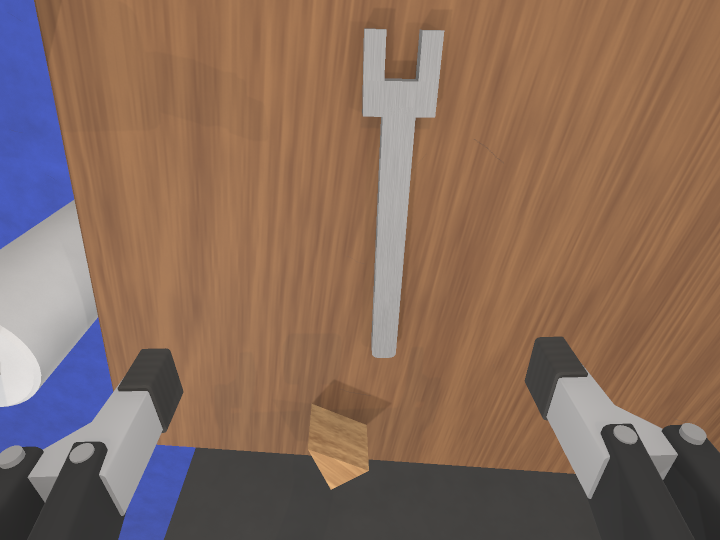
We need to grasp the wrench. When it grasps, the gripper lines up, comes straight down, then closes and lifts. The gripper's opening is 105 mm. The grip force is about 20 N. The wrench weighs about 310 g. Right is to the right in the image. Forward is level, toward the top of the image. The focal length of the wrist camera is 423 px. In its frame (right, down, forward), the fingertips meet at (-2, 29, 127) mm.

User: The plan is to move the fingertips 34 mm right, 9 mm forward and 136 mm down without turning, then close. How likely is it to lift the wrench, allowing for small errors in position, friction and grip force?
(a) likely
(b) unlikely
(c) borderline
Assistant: c
